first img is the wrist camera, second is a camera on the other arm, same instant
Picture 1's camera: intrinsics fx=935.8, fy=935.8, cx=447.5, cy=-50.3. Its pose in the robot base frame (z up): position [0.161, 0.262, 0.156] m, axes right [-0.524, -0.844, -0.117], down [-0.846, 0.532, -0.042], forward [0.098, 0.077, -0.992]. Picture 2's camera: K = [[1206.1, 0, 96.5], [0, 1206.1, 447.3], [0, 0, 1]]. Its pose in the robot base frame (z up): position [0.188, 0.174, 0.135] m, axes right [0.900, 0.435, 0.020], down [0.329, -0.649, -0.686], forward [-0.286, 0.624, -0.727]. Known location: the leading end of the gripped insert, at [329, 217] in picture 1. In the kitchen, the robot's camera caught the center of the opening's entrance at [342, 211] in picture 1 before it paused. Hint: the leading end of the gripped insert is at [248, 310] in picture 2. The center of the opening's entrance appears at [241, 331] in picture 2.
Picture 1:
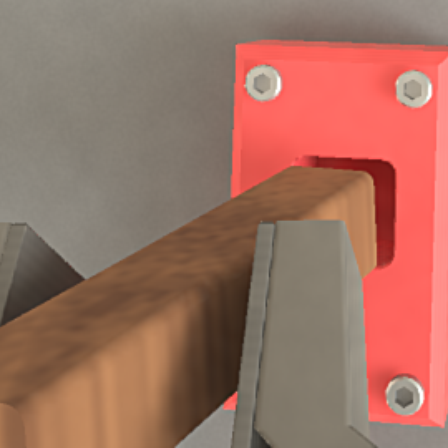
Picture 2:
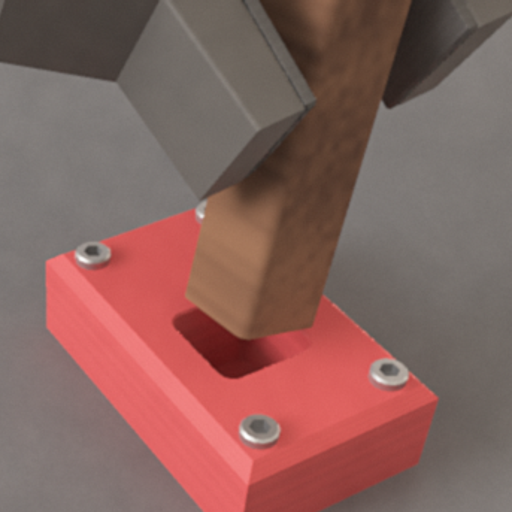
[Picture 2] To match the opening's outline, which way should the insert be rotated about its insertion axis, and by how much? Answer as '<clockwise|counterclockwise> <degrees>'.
clockwise 2
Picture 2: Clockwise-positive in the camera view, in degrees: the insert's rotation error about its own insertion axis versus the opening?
-2°
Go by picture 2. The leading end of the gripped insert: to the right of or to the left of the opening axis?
right
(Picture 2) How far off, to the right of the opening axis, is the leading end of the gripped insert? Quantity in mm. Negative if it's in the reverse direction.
+0.6
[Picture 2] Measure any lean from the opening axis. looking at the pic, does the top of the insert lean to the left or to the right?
right
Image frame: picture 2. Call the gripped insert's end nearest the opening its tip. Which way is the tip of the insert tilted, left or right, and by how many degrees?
Left, 6 degrees
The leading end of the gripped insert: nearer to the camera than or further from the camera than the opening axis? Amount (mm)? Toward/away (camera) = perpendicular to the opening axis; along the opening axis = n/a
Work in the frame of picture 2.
further, 0.7 mm
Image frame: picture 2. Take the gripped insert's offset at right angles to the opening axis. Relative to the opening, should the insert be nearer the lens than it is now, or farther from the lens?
Nearer
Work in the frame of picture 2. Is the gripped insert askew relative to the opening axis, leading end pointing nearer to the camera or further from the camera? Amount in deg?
nearer, 15°
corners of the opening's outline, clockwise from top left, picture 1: [292, 155], [395, 160], [392, 268], [288, 261]
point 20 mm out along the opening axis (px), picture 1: [306, 247]
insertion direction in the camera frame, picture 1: [0.12, 0.04, 0.99]
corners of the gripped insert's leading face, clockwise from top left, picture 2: [180, 293], [253, 282], [317, 326], [242, 340]
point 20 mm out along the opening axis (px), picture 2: [256, 222]
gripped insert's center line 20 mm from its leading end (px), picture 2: [282, 182]
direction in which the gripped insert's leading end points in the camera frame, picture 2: [-0.17, 0.82, 0.54]
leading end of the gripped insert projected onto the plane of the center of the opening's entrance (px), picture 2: [245, 329]
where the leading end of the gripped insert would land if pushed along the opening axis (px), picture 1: [336, 211]
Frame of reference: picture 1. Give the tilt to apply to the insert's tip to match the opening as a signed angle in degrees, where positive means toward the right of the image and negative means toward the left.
-14°
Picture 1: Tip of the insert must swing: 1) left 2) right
1
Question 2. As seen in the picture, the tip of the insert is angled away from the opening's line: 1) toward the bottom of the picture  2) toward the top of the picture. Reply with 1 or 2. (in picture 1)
2
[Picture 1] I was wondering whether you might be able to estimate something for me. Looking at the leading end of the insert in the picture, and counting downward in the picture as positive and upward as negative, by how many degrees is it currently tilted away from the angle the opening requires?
-6°
